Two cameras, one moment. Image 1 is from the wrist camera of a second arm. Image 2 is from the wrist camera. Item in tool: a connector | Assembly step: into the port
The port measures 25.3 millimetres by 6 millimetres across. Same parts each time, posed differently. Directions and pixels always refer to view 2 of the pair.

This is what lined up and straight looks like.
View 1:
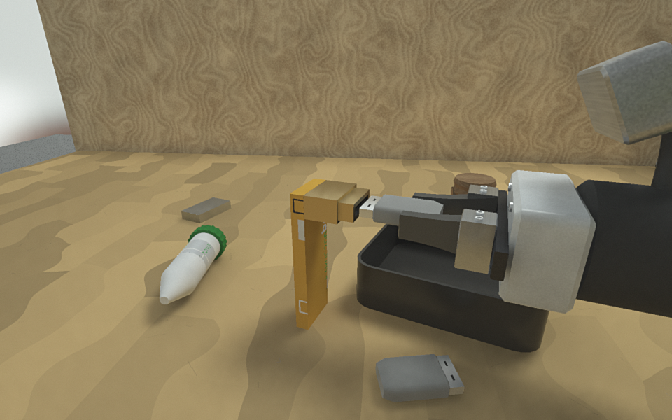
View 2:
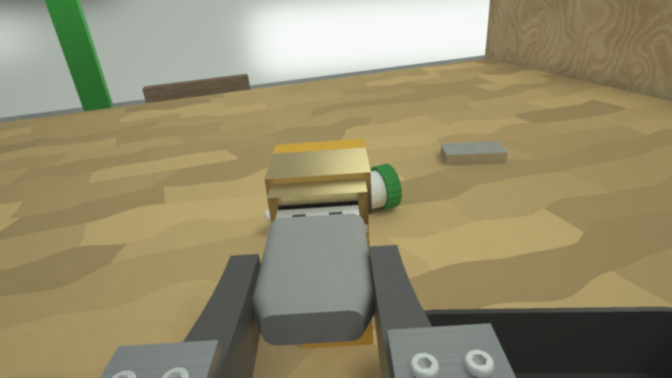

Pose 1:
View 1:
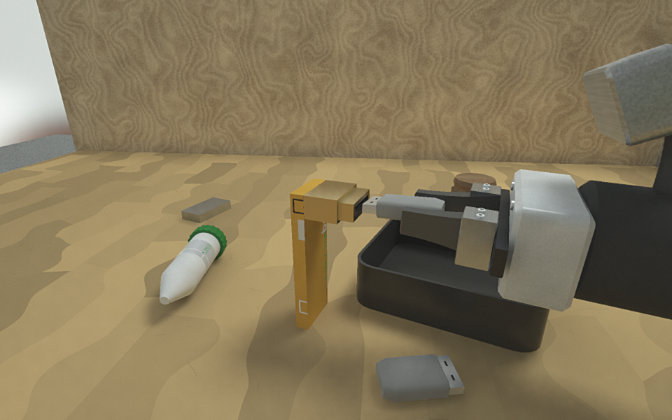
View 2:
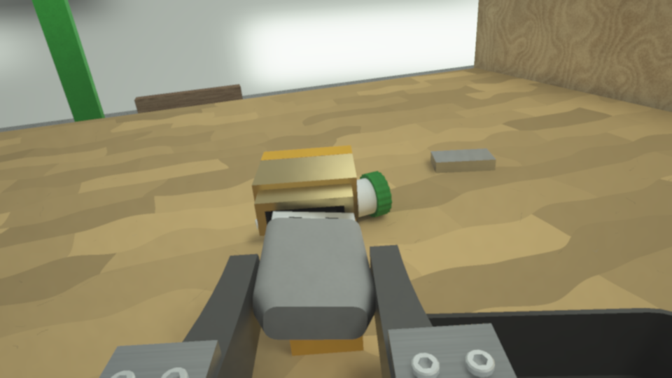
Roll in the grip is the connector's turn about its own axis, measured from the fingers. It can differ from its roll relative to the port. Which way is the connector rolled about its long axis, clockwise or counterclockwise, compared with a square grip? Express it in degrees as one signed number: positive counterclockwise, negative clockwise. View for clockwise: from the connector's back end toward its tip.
-7
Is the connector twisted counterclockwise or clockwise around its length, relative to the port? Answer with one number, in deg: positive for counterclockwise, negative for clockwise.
-7
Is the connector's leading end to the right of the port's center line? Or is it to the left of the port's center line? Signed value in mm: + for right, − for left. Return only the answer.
2.5
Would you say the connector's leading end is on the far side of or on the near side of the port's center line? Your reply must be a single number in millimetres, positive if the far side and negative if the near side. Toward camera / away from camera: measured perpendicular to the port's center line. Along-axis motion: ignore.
-0.6
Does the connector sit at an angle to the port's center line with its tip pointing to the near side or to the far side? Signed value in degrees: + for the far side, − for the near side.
2
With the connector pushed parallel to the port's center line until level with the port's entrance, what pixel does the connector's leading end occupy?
[313, 215]

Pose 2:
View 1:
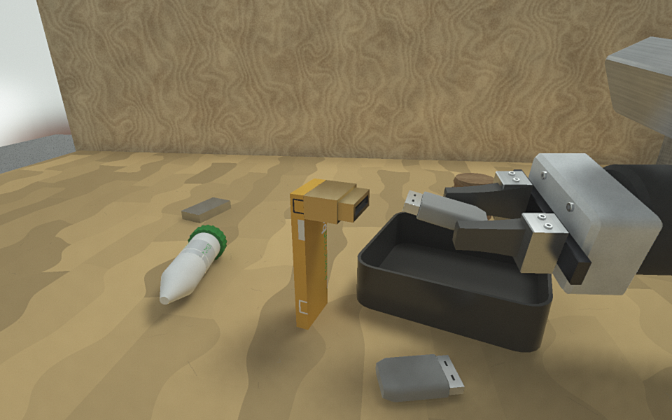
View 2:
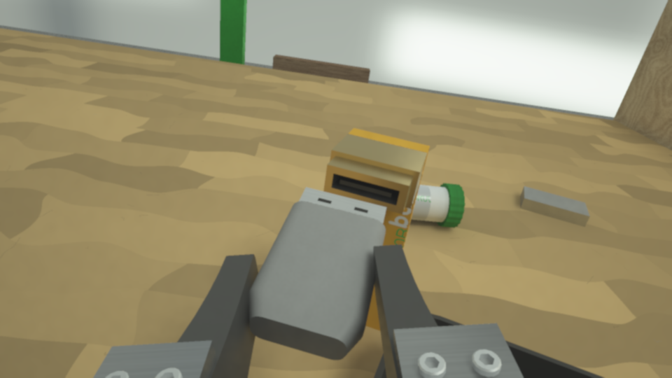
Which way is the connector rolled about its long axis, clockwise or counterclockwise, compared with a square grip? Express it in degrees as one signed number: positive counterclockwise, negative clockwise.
-11
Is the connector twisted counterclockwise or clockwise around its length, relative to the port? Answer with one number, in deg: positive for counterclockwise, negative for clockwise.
-2
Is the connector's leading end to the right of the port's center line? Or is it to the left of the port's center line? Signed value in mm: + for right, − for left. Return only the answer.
0.8
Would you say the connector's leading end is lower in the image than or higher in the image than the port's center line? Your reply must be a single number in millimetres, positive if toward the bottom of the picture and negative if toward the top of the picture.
-7.4
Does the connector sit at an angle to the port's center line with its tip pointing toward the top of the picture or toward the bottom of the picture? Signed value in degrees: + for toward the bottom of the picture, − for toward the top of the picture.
-13
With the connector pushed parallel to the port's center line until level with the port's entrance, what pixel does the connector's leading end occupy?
[367, 170]

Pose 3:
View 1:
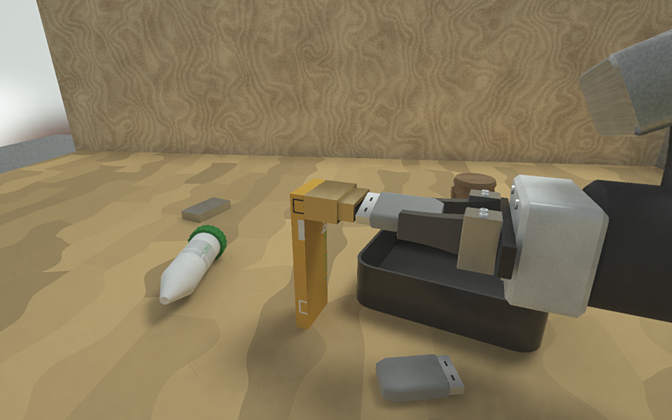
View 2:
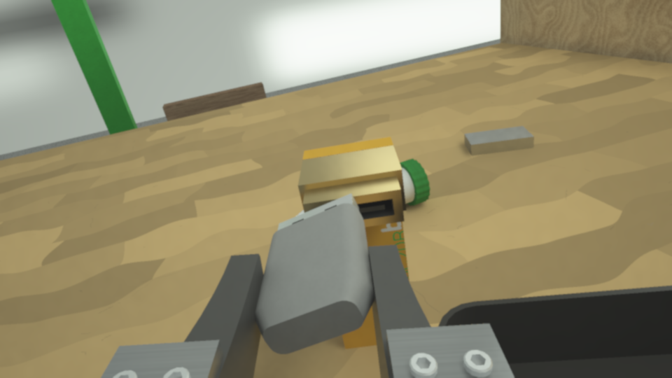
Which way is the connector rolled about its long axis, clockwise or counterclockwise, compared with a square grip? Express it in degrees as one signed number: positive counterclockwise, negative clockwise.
21
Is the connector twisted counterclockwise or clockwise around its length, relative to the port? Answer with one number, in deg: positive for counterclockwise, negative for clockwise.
15
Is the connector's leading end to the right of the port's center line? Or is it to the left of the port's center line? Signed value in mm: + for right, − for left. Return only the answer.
-11.2
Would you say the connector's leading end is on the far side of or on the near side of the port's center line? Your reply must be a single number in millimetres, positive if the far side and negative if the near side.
-1.3
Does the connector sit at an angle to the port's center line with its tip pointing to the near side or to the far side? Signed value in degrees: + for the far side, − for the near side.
0
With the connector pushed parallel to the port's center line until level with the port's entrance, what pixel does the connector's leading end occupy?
[319, 209]
